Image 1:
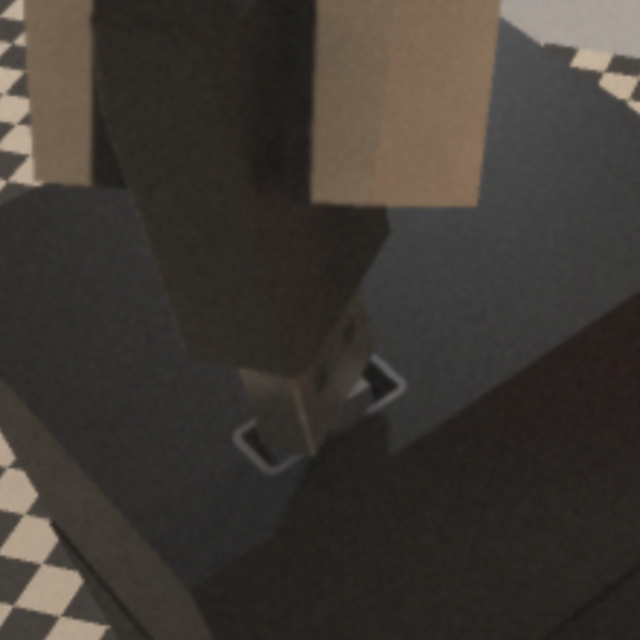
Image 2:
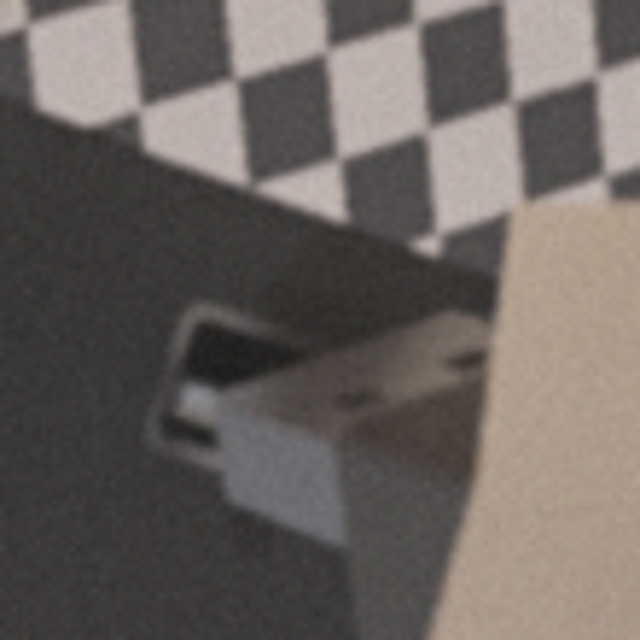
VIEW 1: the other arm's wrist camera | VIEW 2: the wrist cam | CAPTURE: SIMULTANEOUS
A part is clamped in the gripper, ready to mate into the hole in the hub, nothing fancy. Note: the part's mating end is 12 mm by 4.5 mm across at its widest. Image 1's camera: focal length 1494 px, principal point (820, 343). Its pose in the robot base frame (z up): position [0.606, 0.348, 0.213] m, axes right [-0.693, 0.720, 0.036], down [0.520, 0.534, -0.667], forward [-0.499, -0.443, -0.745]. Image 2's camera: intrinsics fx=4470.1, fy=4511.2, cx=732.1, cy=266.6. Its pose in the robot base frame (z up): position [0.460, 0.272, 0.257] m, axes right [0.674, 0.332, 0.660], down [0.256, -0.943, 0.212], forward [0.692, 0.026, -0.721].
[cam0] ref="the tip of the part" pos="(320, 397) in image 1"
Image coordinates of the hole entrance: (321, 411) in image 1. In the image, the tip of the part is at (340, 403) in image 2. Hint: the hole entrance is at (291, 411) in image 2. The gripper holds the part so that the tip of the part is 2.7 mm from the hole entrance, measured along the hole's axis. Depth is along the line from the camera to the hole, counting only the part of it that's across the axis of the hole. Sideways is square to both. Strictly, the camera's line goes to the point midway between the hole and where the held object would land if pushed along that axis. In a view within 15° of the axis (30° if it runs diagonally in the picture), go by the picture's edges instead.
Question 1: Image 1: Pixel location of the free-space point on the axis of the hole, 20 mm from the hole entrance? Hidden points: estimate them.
(263, 238)
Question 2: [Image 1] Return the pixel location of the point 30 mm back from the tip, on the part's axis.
(244, 103)
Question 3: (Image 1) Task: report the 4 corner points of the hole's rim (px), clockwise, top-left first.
(238, 435), (366, 356), (401, 387), (272, 470)
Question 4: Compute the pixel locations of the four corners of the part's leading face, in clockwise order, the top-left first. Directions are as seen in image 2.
(208, 395), (453, 308), (466, 411), (224, 501)
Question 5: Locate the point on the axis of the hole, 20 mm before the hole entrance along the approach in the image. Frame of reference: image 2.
(604, 537)
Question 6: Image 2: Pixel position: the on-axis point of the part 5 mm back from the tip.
(412, 430)
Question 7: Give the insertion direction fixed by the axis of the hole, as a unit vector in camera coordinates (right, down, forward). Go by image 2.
[-0.66, -0.21, 0.72]
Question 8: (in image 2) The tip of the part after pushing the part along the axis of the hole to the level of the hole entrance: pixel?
(300, 387)
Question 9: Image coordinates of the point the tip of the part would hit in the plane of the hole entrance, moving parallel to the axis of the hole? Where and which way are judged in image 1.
(327, 418)
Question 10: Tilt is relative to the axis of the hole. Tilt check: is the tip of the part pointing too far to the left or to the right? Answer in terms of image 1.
left
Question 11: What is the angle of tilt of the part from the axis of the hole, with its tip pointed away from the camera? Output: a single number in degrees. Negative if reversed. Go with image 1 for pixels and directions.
0
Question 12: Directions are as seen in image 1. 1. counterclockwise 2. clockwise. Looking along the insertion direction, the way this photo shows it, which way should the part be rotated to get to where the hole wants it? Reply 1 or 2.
2
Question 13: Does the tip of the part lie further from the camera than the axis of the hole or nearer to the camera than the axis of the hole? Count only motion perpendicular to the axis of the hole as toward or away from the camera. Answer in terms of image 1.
nearer
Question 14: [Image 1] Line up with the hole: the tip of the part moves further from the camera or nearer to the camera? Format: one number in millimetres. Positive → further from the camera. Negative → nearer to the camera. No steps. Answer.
+1.0
